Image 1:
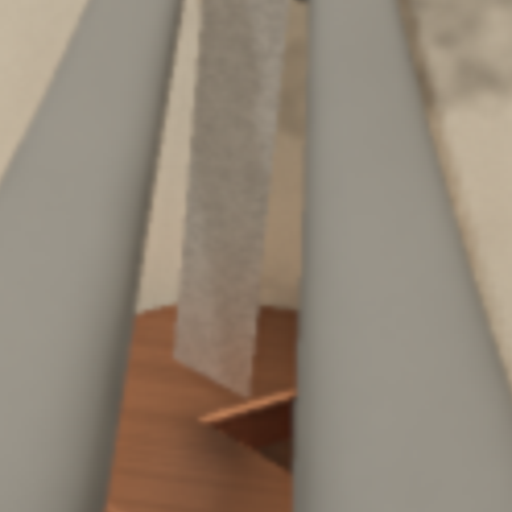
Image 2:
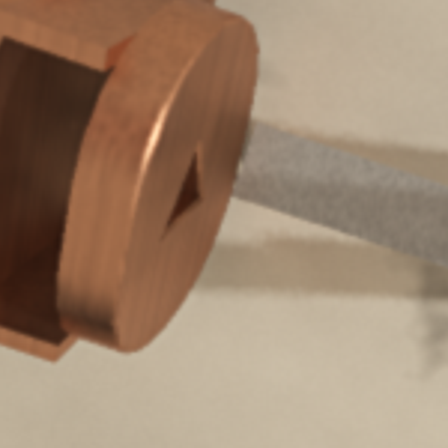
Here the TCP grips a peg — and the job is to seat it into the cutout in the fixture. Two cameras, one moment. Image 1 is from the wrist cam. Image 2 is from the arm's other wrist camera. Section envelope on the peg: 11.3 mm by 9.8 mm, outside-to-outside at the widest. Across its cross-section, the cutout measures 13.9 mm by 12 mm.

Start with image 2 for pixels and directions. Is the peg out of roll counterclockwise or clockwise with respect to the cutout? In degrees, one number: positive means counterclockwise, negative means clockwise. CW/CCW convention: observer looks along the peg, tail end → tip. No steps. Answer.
+1

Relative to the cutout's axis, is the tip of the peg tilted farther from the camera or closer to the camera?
Closer

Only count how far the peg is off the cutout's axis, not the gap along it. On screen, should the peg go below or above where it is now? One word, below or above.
below

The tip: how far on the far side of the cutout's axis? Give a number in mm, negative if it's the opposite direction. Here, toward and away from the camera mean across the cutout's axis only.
-0.3

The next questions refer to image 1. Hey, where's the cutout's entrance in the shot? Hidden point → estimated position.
(270, 427)

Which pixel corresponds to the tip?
(224, 364)

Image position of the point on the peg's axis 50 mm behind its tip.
(257, 15)

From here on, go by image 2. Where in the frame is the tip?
(248, 161)

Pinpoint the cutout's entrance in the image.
(188, 192)

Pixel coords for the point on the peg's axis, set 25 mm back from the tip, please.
(413, 216)

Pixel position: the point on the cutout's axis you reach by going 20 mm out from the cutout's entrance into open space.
(321, 239)

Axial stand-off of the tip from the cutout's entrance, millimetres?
6.3 mm

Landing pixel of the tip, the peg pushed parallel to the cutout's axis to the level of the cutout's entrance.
(205, 146)

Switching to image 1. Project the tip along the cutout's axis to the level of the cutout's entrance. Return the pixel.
(221, 402)
